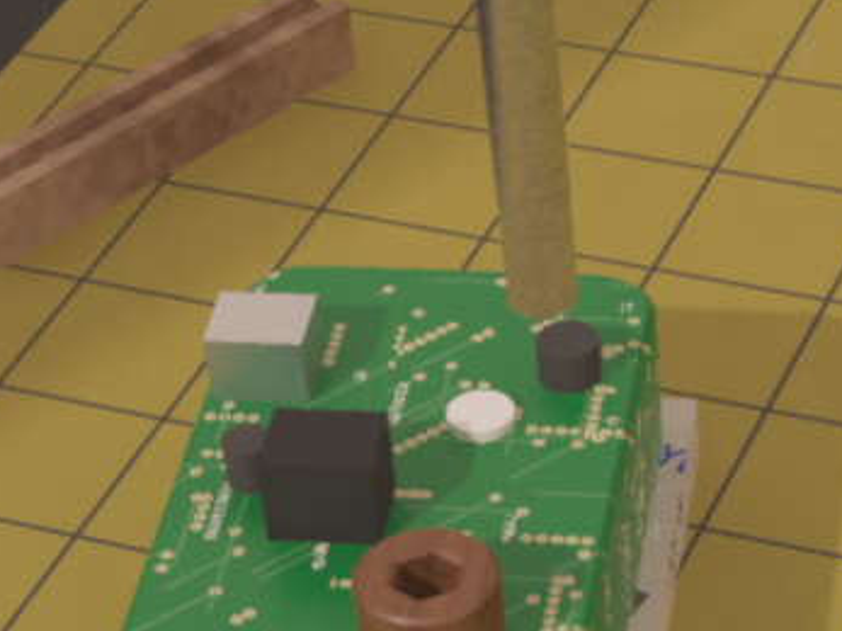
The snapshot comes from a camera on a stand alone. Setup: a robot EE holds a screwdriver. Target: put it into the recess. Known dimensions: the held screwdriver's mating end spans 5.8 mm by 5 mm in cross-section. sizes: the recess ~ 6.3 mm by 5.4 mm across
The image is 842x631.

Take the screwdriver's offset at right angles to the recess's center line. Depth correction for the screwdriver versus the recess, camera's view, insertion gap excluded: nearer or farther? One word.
nearer
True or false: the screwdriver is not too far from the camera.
False
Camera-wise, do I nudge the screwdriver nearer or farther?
nearer
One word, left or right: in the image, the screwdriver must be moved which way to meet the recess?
left
